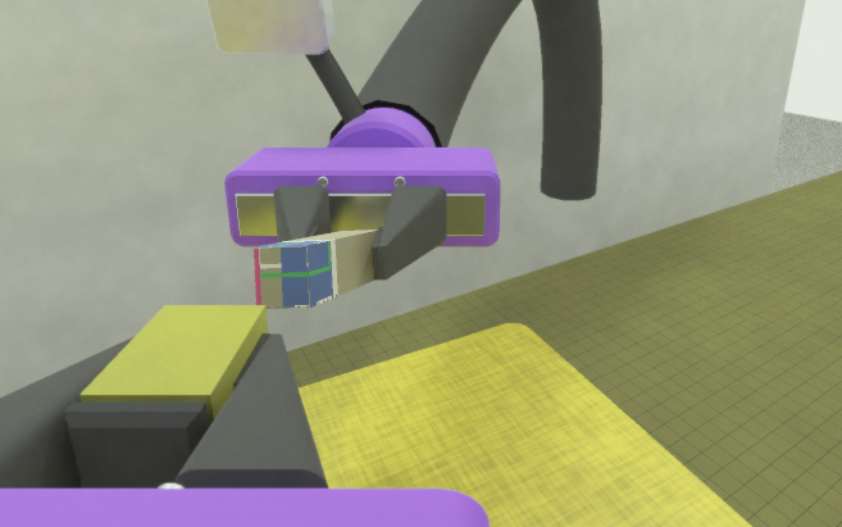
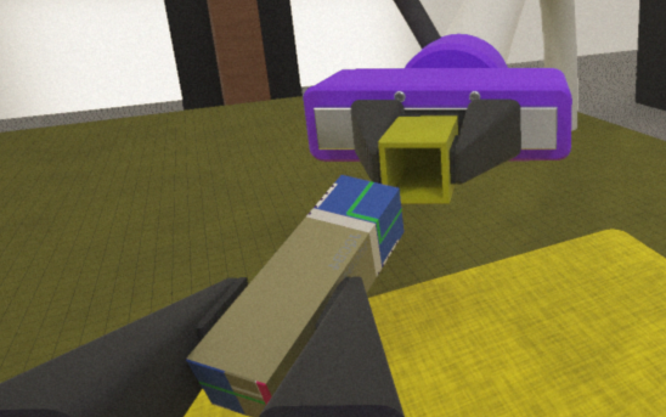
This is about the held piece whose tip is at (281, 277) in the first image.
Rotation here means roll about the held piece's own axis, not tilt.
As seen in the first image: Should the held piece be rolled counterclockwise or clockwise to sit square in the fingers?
clockwise

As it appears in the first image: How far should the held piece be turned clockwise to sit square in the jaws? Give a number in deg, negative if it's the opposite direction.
4

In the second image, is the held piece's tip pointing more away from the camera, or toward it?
away

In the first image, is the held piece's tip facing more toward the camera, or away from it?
toward

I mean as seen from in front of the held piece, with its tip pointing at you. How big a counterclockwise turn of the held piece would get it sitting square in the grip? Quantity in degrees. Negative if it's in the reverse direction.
-4
